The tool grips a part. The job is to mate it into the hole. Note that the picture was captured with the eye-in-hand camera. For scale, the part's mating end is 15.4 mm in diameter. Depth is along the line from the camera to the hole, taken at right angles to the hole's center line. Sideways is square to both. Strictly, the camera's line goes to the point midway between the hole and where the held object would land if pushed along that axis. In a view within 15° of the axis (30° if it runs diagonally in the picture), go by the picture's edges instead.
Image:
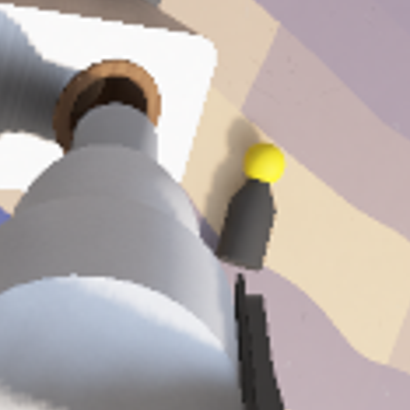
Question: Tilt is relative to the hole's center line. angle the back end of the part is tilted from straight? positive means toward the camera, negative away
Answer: +19°
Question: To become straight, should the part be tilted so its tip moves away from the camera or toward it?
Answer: It should be tilted so its tip moves toward the camera.
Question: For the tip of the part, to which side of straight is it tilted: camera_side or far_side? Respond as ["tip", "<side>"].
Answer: ["tip", "far_side"]
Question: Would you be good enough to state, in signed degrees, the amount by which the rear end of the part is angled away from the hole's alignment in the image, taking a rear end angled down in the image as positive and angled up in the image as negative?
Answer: +20°
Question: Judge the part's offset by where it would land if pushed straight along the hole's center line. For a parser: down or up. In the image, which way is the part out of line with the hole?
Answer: down
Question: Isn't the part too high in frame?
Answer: No
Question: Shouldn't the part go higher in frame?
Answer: Yes
